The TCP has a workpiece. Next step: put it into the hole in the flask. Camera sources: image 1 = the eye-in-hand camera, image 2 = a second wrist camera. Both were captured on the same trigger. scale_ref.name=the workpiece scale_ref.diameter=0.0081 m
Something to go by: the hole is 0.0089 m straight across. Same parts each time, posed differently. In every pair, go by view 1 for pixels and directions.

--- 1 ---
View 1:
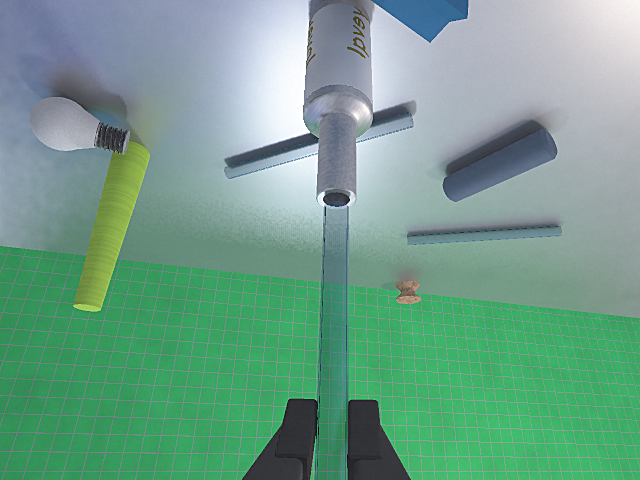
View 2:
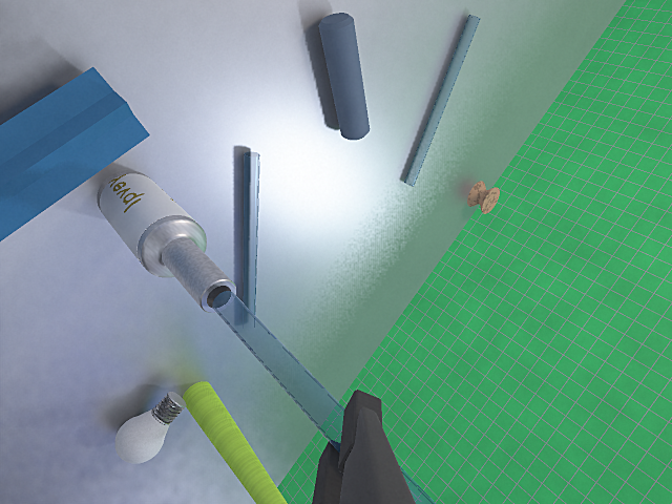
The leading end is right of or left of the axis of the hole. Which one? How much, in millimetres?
0.0 mm
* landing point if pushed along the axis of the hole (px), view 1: (336, 200)

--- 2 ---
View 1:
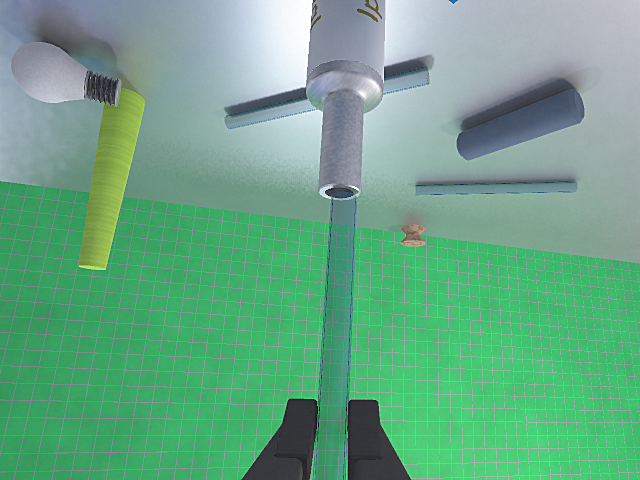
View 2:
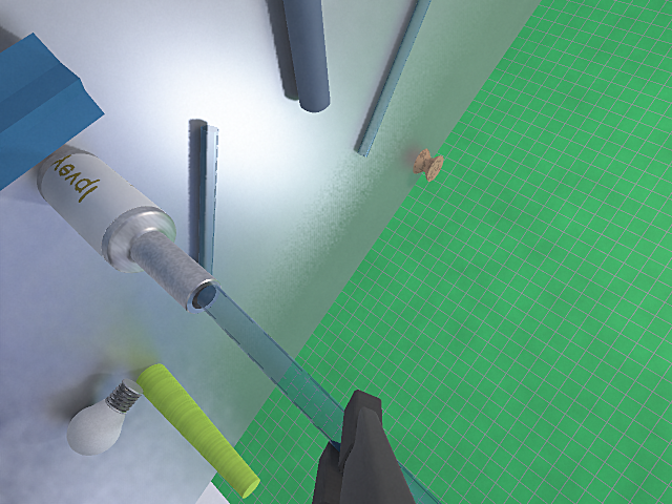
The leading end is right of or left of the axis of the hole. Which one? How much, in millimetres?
right, 1.6 mm
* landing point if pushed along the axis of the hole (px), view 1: (344, 193)

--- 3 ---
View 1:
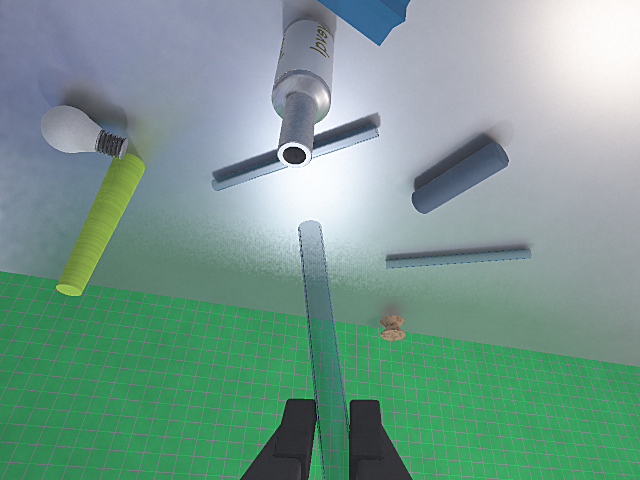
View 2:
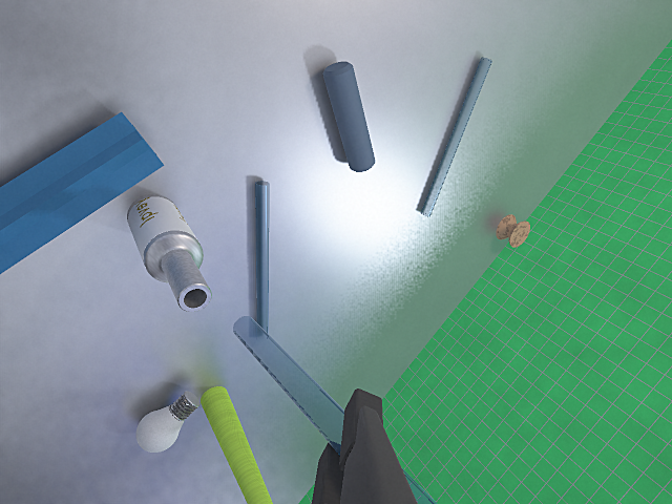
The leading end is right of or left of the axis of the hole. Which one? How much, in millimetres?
right, 8.1 mm
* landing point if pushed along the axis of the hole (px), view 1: (314, 170)

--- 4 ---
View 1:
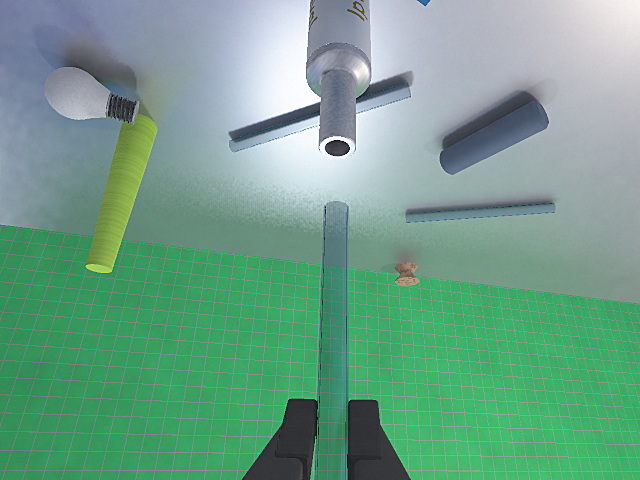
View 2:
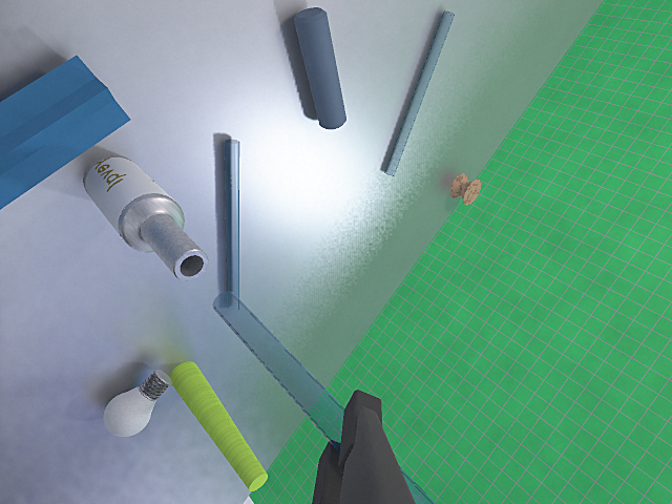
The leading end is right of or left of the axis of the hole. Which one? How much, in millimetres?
0.0 mm
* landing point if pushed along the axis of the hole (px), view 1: (337, 148)

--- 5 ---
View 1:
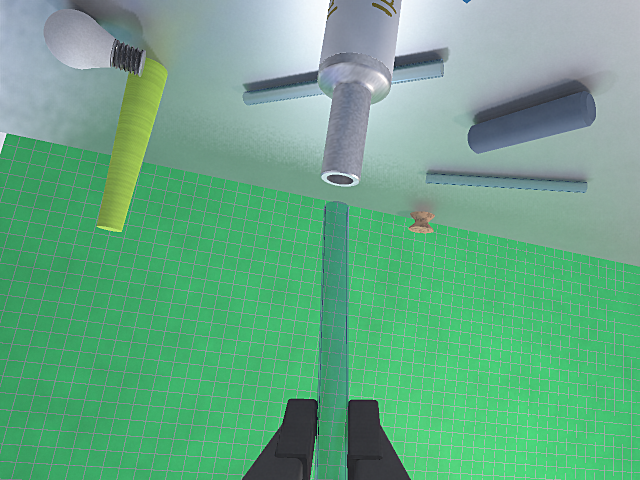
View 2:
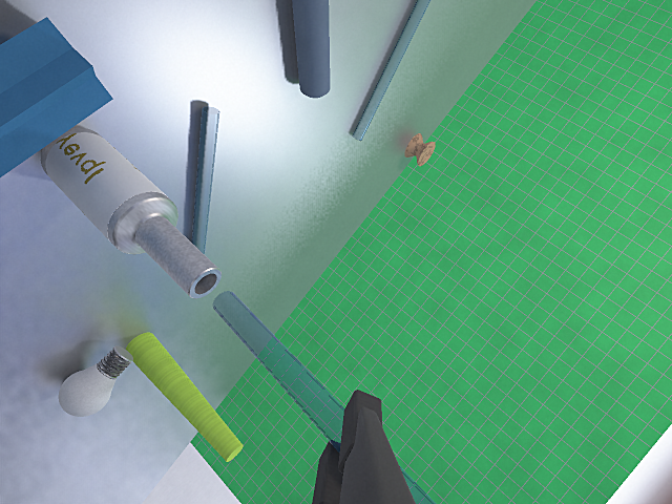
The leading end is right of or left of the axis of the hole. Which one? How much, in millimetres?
right, 0.1 mm
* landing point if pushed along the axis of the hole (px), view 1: (340, 179)
